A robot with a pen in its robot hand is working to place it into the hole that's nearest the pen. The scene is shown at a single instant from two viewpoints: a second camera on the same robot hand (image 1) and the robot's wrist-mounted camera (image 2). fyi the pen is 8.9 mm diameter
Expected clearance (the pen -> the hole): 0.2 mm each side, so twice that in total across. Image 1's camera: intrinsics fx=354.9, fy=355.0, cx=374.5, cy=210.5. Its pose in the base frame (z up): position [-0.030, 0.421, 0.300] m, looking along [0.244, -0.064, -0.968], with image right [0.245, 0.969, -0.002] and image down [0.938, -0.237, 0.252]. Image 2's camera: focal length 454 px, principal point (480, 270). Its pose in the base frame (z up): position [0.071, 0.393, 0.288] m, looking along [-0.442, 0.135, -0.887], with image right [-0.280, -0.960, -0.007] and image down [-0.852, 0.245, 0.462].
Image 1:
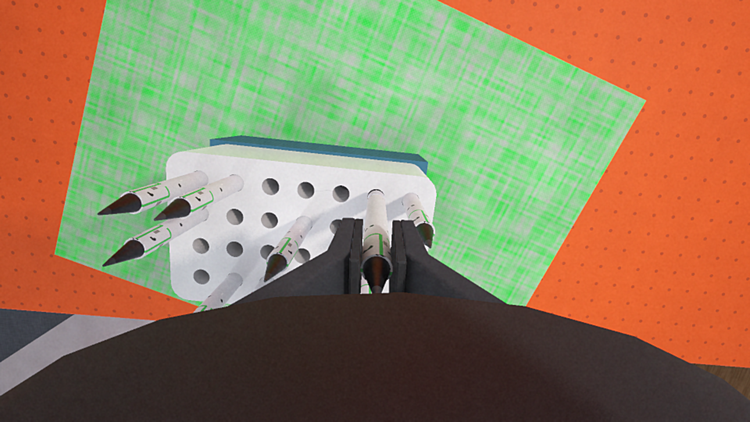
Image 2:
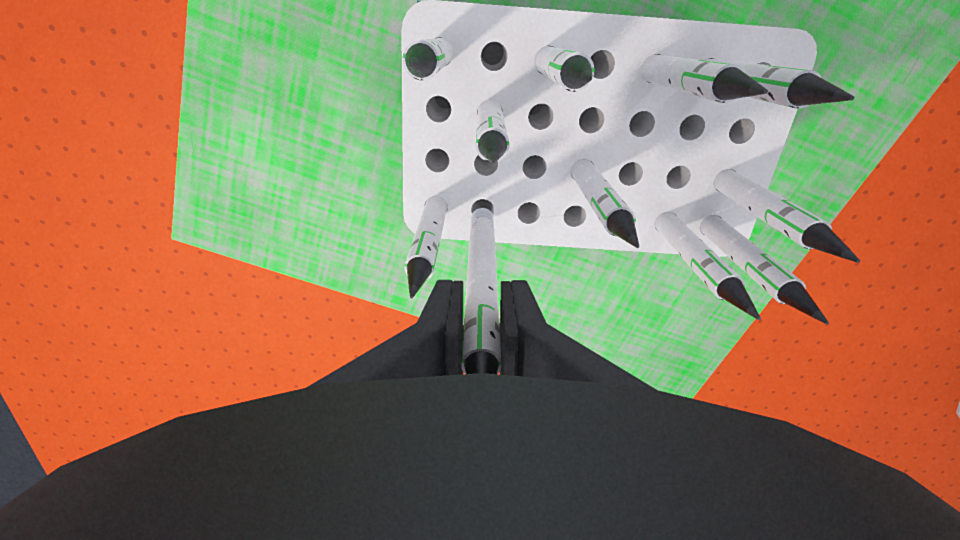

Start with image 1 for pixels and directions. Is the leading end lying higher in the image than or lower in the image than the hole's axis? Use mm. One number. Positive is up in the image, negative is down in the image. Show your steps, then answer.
Leading end at (376, 198), hole at (375, 197)
Gap along the axis ≈ 6.5 mm
Pushed straight in, it lands at (376, 195)
Its miss has a component of 1.7 px up in the image
Scale that way ≈ 1.82 px/mm
Offset = 1.7 / 1.82 = 0.9 mm
Answer: 0.9
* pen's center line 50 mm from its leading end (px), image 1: (376, 226)
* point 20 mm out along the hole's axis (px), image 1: (375, 206)
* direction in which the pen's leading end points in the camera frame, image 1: [0.00, -0.25, 0.97]
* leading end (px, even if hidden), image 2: (482, 217)
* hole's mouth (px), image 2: (482, 210)
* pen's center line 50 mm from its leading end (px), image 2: (481, 278)
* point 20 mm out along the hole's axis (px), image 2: (482, 228)
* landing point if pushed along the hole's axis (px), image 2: (482, 212)
